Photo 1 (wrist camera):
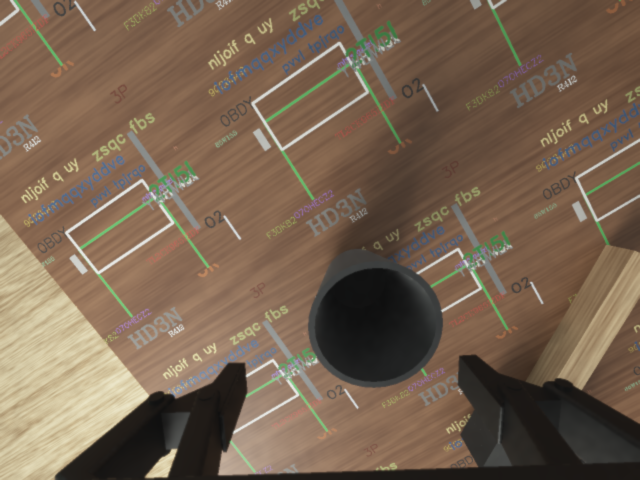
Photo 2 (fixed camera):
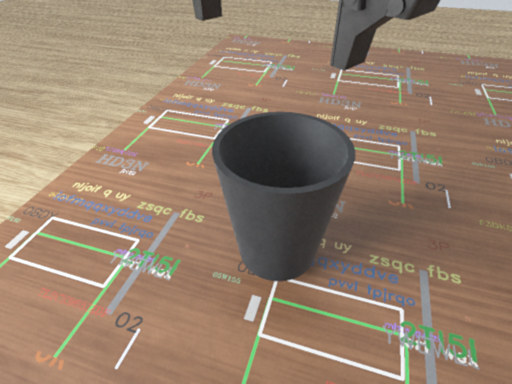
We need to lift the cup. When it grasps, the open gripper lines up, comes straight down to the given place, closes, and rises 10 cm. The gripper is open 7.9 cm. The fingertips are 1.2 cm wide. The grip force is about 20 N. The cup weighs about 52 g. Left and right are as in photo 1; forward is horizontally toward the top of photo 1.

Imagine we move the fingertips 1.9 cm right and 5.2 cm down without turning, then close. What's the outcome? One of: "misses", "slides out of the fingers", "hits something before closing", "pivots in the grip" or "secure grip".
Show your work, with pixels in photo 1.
Open fingertips: (303, 318) and (450, 313)
Their height above the table: 7.6 cm
Way in: clear.
The fingers overlap it by 0.6 cm from their tips.
Width at the pads: 6.9 cm
Once gripped, the pads press on it head-on.
Weight: about 52 g
Center of mass: (363, 297), 0.4 cm horizontally from the middle of where it's gripped
The pads can hold that.
Answer: secure grip

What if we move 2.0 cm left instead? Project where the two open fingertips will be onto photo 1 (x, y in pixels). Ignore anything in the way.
(192, 377) and (403, 370)

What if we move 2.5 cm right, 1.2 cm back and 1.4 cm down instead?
(313, 383) and (500, 377)

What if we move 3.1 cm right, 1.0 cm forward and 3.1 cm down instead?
(327, 317) and (496, 312)

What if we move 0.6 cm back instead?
(247, 391) and (456, 384)
